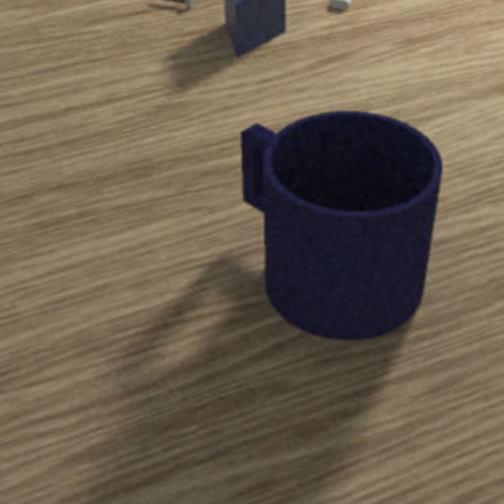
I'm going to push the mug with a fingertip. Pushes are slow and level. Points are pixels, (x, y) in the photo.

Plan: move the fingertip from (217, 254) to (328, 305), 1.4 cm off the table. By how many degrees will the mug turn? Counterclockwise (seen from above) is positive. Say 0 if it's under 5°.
42
